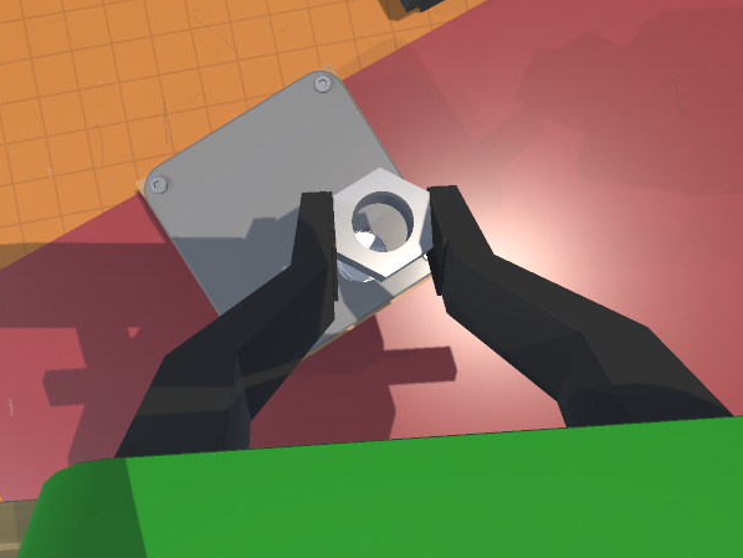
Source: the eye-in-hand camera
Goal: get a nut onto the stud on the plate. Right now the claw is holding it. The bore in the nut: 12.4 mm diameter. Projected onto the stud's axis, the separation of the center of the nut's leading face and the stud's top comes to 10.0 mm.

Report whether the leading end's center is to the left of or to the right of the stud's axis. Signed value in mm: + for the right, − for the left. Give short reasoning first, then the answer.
Leading end at (378, 231), stud at (363, 255)
Gap along the axis ≈ 10.0 mm
Pushed straight on, it lands at (375, 235)
Its miss has a component of 12.0 px to the right
Scale that way ≈ 4.3 px/mm
Offset = 12.0 / 4.3 = 2.8 mm
Answer: 2.8
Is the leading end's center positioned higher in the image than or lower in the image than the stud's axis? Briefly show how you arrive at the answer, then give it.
Leading end at (378, 231), stud at (363, 255)
Gap along the axis ≈ 10.0 mm
Pushed straight on, it lands at (375, 235)
Its miss has a component of 20.9 px toward the top of the picture
Scale that way ≈ 4.3 px/mm
Offset = 20.9 / 4.3 = 4.9 mm
Answer: Higher
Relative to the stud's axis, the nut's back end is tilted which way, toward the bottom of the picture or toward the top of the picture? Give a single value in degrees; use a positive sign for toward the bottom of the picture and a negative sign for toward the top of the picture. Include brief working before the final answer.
Leading end at (378, 231)
10 mm back along its center line: (382, 221)
If it were straight, that would be at (382, 227)
The difference has a component of 5.4 px toward the top of the picture
At about 5.03 px/mm, that's 5.4 / 5.03 = 1.1 mm
Its back end leans asin(1.1 / 10) = 6° that way, so its leading end points toward the bottom of the picture
Answer: -6
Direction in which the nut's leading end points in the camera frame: [-0.04, 0.14, 0.99]
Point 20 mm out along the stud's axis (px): (368, 251)
